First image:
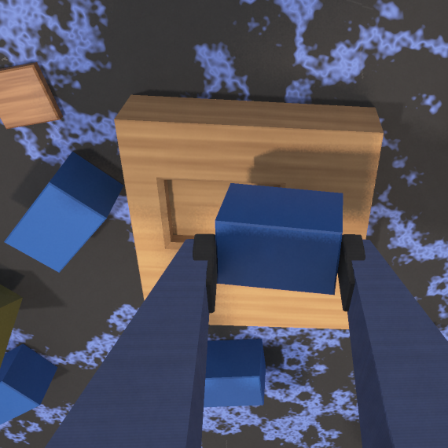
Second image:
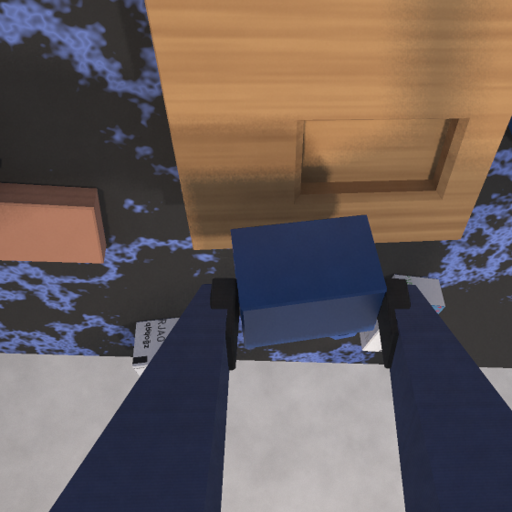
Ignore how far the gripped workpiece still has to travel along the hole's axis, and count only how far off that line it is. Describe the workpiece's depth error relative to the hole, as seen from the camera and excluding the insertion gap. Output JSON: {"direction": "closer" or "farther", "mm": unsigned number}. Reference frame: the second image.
{"direction": "farther", "mm": 9.0}

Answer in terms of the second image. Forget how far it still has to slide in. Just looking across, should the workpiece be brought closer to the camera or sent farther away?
closer

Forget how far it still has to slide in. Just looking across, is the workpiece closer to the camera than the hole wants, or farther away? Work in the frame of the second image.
farther away

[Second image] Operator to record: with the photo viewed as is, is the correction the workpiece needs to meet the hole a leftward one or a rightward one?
Rightward

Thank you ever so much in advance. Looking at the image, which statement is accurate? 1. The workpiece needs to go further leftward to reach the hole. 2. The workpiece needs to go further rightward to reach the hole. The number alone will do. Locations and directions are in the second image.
2

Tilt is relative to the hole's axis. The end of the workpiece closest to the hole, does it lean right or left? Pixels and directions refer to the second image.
It leans left.

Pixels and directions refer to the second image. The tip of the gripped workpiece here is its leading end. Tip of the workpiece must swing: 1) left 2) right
2

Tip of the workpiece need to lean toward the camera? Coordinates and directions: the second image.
No

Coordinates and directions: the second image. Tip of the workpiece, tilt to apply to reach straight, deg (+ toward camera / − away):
-4°
